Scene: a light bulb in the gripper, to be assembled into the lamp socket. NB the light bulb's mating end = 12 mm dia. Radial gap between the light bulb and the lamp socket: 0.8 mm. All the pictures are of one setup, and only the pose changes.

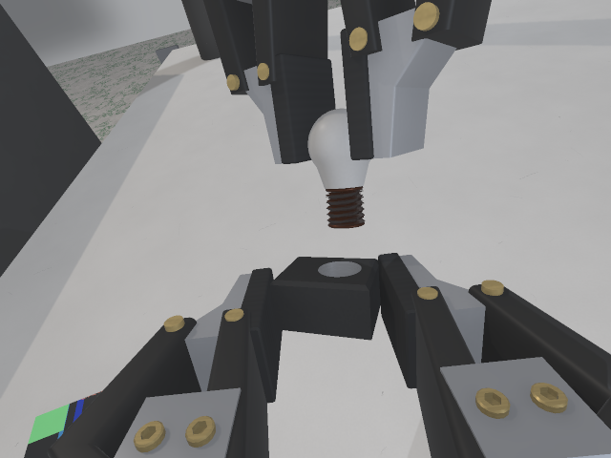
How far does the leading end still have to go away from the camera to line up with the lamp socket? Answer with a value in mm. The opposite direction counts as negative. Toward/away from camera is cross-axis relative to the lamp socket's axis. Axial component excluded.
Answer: -4.1
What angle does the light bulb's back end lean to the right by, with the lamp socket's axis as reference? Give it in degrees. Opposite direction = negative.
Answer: -0.1
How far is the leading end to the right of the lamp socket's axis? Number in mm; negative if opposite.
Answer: 2.9
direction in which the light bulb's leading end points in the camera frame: [0.08, 0.98, 0.18]

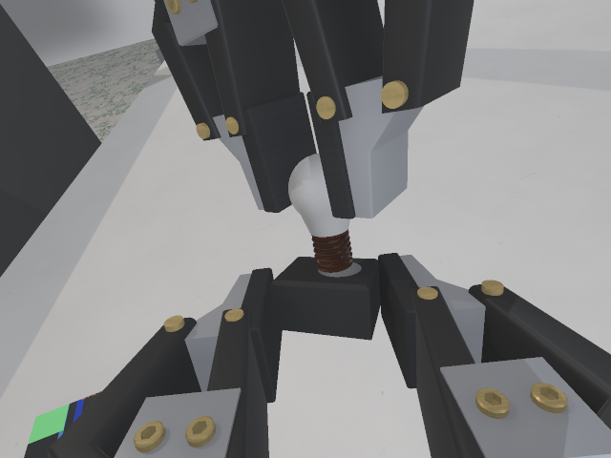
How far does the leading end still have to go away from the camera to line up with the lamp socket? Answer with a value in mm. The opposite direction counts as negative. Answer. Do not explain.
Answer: -1.7
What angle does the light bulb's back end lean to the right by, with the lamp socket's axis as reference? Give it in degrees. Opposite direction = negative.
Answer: -4.5
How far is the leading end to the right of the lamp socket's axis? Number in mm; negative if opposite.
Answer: -1.4
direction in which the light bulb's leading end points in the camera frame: [0.17, 0.93, 0.33]
